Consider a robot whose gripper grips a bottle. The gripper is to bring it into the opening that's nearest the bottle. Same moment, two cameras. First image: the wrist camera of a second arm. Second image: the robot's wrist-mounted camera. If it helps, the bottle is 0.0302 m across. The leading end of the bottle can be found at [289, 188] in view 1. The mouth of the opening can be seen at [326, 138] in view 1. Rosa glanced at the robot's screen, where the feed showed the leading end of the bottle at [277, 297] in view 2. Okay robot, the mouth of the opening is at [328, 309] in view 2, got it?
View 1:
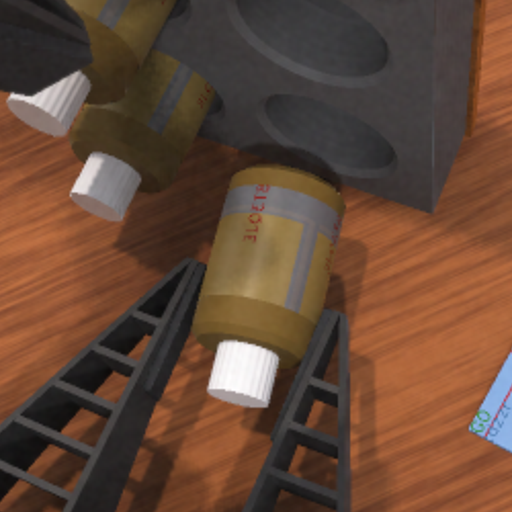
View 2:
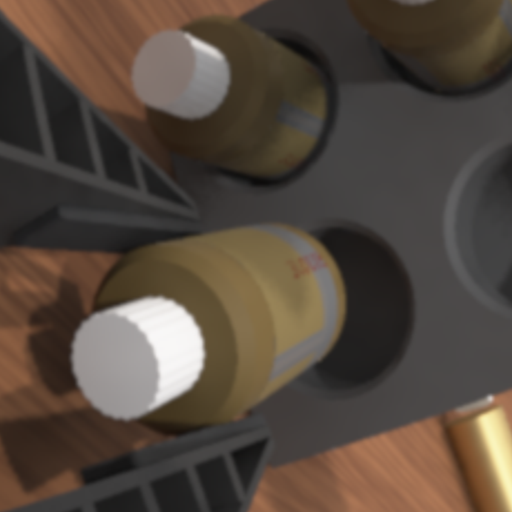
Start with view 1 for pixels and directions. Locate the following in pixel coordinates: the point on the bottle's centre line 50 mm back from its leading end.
[243, 374]
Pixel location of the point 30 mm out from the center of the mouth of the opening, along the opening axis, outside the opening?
[280, 239]
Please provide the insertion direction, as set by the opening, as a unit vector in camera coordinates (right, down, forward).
[0.35, -0.87, 0.34]
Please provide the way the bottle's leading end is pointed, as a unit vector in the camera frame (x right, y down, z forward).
[0.19, -0.91, 0.36]
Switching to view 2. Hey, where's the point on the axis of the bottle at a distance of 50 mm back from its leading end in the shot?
[138, 356]
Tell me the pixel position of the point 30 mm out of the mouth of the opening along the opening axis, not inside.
[261, 313]
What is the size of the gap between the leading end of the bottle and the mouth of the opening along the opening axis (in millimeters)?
15.0 mm
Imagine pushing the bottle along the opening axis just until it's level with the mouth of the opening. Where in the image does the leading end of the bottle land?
[309, 296]
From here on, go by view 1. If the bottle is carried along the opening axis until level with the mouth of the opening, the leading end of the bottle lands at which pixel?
[312, 139]
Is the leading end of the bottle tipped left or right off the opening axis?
Left
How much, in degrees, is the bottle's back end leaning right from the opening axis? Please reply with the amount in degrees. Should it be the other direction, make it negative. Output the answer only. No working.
9
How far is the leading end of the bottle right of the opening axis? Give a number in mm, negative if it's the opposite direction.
-3.2
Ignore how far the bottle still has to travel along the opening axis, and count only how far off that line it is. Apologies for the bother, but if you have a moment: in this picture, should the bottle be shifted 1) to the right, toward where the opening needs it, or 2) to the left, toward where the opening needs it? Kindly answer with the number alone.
1
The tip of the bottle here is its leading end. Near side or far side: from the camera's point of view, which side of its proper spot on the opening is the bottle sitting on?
Far side
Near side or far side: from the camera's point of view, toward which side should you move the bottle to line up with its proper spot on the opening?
Near side
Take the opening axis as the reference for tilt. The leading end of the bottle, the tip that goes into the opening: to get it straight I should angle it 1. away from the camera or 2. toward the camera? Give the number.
2
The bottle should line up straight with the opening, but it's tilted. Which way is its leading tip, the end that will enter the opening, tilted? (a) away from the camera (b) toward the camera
a
